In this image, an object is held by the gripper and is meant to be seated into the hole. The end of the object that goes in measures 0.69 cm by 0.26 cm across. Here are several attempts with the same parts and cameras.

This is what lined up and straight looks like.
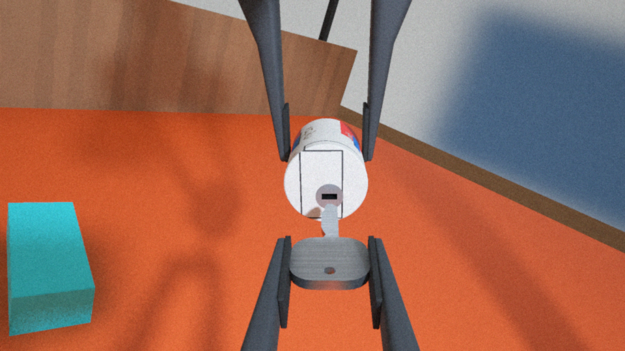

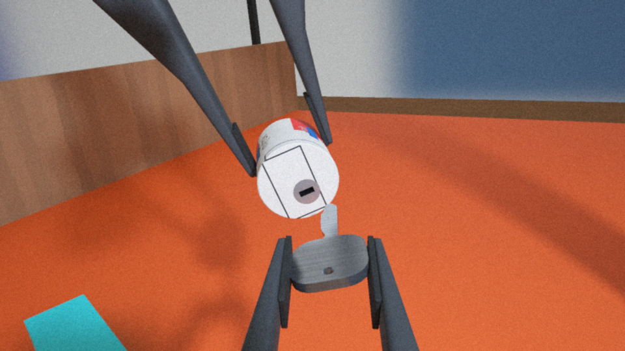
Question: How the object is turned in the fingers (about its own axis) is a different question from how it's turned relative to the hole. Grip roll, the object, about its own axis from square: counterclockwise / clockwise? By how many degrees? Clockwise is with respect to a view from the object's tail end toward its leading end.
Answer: counterclockwise, 12°
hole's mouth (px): (306, 191)

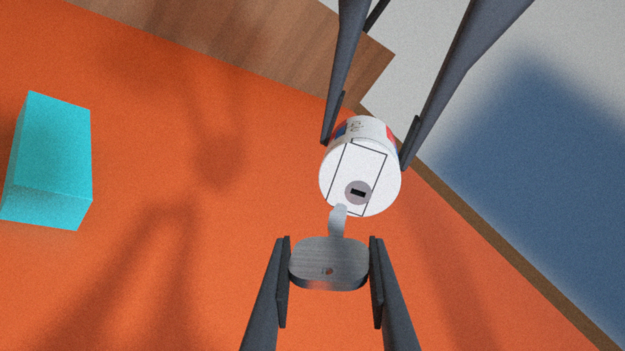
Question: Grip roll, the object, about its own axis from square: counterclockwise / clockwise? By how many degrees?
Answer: 0°
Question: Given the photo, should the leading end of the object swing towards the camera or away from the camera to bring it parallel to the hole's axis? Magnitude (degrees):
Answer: 0°
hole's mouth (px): (358, 192)

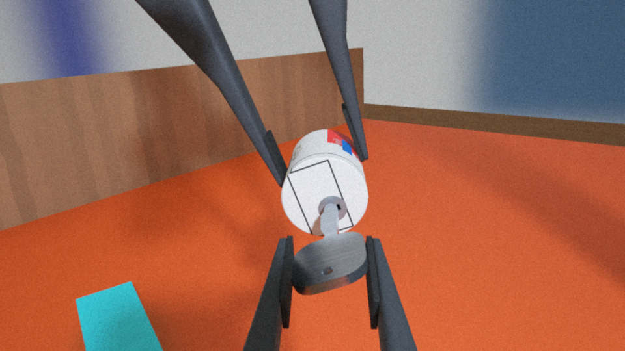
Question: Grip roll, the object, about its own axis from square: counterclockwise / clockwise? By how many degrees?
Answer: counterclockwise, 20°
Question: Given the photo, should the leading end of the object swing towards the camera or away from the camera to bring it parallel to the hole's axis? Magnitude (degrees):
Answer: away, 1°
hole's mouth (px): (332, 209)

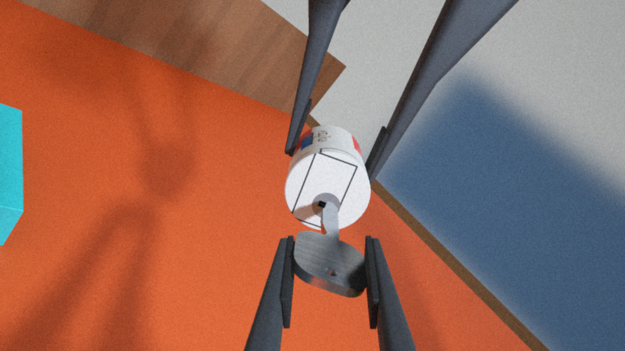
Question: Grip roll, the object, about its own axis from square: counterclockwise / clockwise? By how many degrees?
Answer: clockwise, 23°
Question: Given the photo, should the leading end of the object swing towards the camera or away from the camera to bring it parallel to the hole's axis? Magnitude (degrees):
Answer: away, 2°
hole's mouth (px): (326, 205)

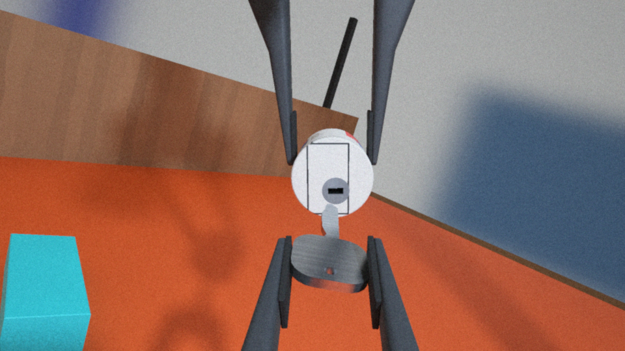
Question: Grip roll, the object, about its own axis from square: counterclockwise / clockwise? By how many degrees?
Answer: clockwise, 12°
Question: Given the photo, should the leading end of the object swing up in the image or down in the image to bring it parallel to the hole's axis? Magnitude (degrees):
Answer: down, 10°
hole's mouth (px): (335, 191)
